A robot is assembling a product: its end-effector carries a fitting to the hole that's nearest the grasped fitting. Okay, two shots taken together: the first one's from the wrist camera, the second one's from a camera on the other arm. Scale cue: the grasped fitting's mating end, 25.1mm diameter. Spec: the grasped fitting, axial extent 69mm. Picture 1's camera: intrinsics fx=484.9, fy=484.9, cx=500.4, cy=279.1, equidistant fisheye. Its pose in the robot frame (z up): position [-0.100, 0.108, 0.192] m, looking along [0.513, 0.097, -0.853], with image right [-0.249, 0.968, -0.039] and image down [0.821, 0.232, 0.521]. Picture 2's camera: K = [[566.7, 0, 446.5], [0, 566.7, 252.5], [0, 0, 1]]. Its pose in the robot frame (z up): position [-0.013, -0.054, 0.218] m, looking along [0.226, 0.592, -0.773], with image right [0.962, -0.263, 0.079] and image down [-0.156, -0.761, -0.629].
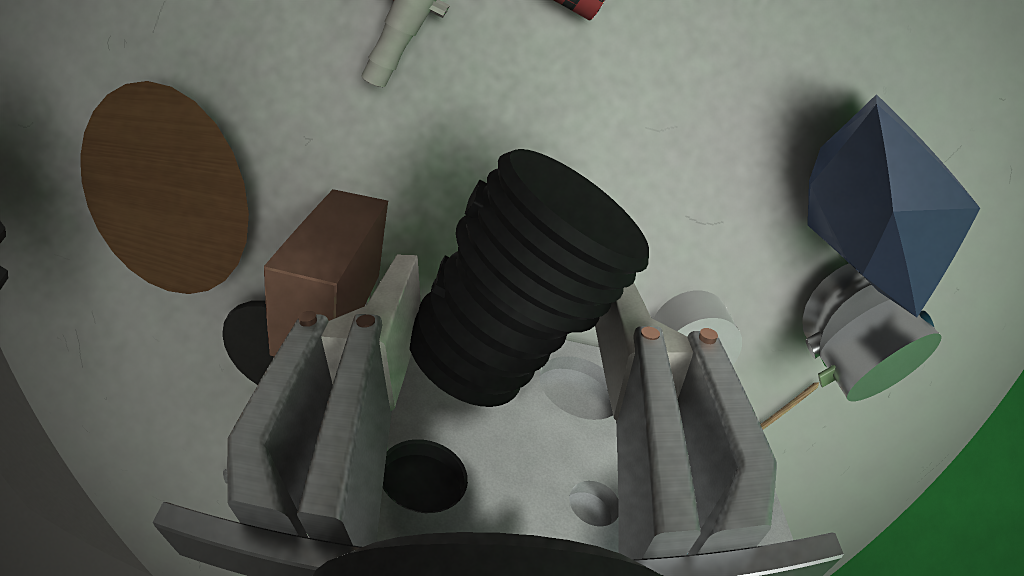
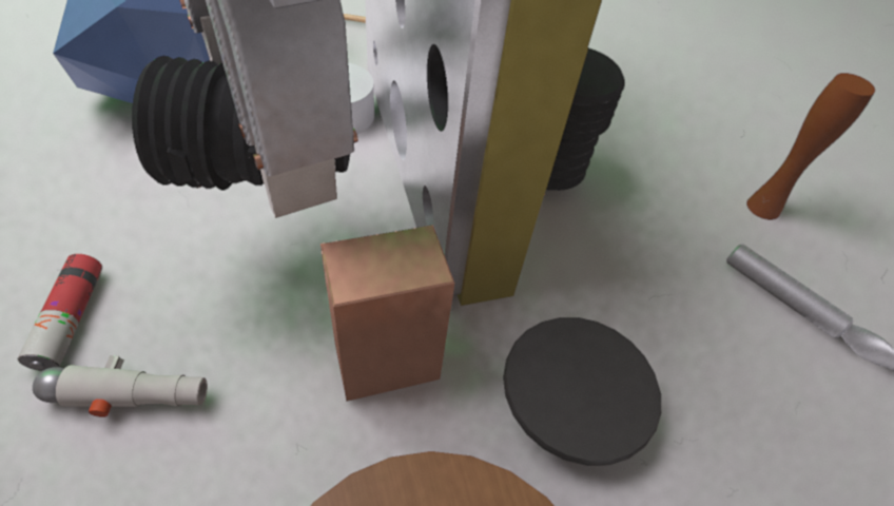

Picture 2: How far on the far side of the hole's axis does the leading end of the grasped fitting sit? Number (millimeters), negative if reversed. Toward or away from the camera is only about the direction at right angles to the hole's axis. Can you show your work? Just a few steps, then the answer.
Picture 2: tip at (348, 139), hole at (436, 88)
Picture 1: tip at (454, 368), hole at (423, 474)
Let g be the gap along the axis, d the offset away from picture 2's camera, and s the offset downward in picture 2
s ≈ 14.9 mm
In picture 2 it looks 35.1 mm out along the axis: 0.97 g + 0.24 d - 0.01 s = 35.1
In picture 1 it looks 1.3 mm across the axis (right is positive): 0.76 d - 0.66 s = 1.3
Solving: g = 32.7 mm, d = 14.7 mm
Answer: 14.7
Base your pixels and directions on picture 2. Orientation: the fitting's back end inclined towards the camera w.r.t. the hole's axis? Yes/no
no
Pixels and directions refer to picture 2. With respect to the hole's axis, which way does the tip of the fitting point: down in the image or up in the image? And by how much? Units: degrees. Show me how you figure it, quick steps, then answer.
Tip at (348, 139)
50 mm back along its center line: (213, 126)
If it were straight, that would be at (208, 155)
The difference has a component of 28.0 px up in the image
At about 2.83 px/mm, that's 28.0 / 2.83 = 9.9 mm
Its back end leans asin(9.9 / 50) = 11° that way, so its tip points down in the image
Answer: down, 11 degrees
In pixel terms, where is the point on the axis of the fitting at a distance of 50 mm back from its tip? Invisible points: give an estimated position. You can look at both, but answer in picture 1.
(541, 254)
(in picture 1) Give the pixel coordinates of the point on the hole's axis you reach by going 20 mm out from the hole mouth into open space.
(432, 439)
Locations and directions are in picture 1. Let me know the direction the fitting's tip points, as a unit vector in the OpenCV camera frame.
[-0.51, 0.71, 0.49]
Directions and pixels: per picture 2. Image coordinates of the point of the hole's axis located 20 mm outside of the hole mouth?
(382, 93)
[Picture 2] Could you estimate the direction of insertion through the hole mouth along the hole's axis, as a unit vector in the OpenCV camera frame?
[0.96, -0.16, 0.23]
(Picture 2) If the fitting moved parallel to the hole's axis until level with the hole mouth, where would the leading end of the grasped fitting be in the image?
(431, 130)
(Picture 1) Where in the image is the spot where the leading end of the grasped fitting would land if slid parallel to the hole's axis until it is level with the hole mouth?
(438, 430)
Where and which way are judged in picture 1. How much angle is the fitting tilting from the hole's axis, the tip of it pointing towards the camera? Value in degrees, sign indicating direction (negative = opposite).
-1
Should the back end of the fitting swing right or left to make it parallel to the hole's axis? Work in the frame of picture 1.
left
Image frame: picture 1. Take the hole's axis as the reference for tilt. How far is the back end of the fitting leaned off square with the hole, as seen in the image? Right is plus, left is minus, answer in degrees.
17°
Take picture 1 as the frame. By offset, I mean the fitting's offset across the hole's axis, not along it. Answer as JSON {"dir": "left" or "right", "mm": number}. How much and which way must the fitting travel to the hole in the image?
{"dir": "left", "mm": 1.1}
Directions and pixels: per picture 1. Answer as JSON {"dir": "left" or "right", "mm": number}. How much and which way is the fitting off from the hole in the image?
{"dir": "right", "mm": 1.1}
